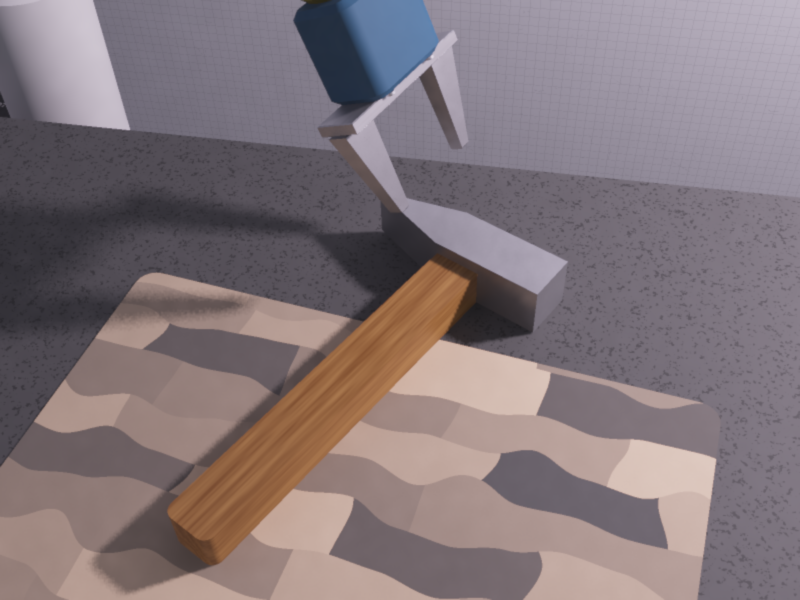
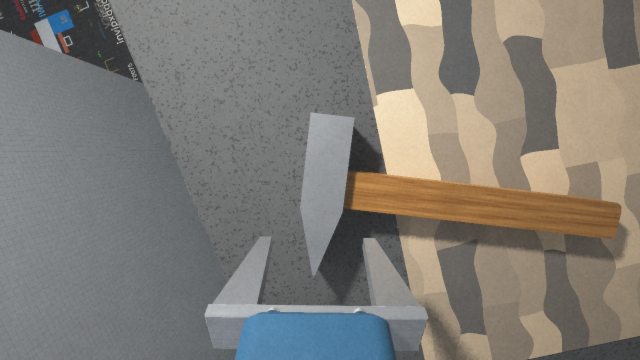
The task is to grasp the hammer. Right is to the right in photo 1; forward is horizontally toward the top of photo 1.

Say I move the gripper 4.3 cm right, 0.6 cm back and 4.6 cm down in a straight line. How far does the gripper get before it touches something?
About 3.5 cm
